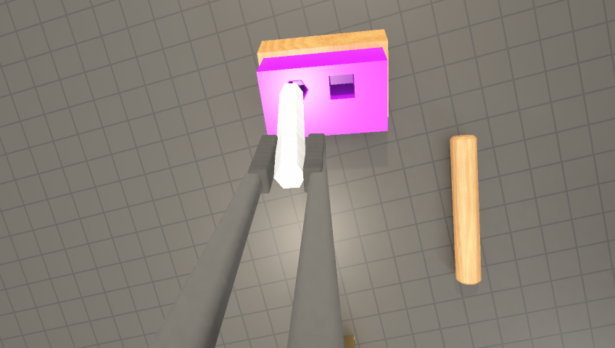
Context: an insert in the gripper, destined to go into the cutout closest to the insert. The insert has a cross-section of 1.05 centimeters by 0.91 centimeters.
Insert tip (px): (291, 92)
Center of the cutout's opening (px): (296, 90)
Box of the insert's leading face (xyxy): [280, 82, 302, 102]
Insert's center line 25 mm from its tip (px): (290, 117)
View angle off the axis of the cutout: 21°
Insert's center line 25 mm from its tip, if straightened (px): (285, 115)
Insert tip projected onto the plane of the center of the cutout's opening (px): (294, 80)

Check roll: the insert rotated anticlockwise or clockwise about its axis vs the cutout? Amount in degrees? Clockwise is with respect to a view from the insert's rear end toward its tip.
Clockwise, 2°

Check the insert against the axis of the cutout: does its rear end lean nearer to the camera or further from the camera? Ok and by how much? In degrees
Further, 1°

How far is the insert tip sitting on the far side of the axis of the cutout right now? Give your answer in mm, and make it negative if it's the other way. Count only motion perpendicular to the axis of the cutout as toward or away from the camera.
-4.9

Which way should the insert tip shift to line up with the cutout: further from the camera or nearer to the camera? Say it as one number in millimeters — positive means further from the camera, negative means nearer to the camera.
4.9

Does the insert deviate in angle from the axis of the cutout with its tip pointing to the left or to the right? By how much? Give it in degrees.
Left, 5°

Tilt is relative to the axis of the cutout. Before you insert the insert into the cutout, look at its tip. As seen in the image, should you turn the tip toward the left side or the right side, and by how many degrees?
The right side, 5 degrees

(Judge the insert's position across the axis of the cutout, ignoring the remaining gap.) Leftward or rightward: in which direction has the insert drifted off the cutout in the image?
Leftward

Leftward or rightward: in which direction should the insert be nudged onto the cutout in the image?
Rightward
